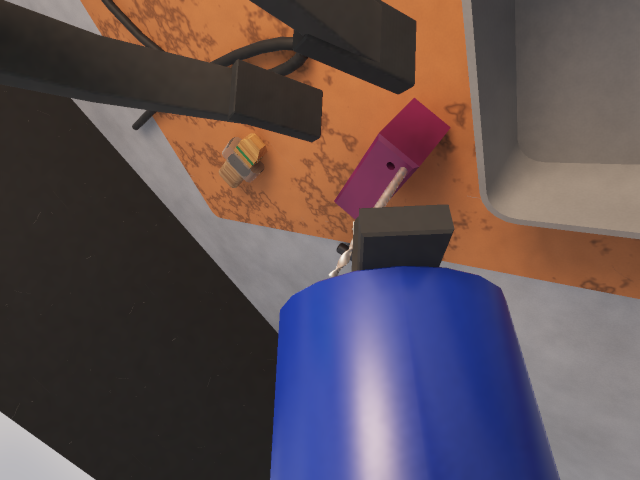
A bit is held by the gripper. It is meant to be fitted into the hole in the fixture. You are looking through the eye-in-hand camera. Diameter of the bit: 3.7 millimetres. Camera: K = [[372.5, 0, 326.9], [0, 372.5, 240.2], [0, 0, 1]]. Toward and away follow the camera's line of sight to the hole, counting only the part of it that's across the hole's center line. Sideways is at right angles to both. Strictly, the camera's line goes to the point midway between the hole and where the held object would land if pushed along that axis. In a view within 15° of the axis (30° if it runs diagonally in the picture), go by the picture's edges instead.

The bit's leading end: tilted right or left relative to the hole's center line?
left
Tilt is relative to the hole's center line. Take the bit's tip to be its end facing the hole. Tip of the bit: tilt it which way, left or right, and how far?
5° to the right
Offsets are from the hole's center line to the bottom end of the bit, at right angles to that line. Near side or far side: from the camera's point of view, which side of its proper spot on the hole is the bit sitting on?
Near side
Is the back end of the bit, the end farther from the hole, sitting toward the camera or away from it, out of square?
Away from it
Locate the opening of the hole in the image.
(390, 166)
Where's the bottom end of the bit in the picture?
(404, 169)
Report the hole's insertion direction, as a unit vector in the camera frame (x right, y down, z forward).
[0.56, -0.64, 0.53]
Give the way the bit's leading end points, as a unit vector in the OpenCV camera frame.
[0.52, -0.73, 0.44]
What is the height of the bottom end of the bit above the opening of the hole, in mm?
0.3 mm
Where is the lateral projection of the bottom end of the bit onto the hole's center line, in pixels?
(390, 166)
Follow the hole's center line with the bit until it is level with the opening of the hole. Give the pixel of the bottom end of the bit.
(404, 169)
